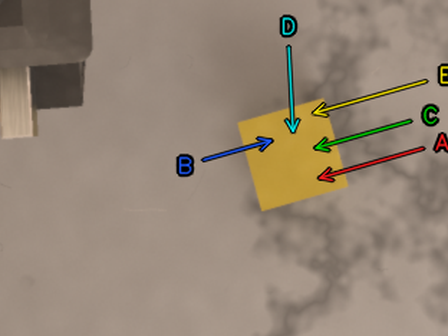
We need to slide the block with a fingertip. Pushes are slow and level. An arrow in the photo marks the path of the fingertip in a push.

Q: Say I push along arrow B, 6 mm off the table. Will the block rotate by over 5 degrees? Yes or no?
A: Yes
